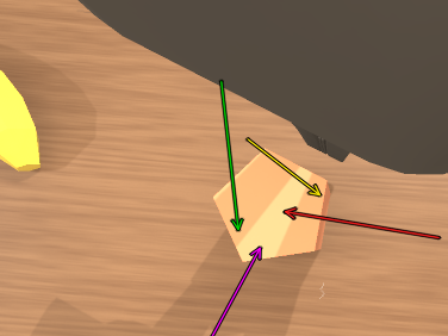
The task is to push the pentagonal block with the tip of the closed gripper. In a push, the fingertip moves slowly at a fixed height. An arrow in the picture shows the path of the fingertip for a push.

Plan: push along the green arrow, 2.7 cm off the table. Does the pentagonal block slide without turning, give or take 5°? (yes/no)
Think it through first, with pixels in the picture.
The push goes from [221, 81] to [238, 229].
In the picture, it goes mostly down.
The center of mass is at [281, 211].
The push's line passes left of the center of mass.
Pushing down, left of the center of mass, turns it counterclockwise.
Answer: no
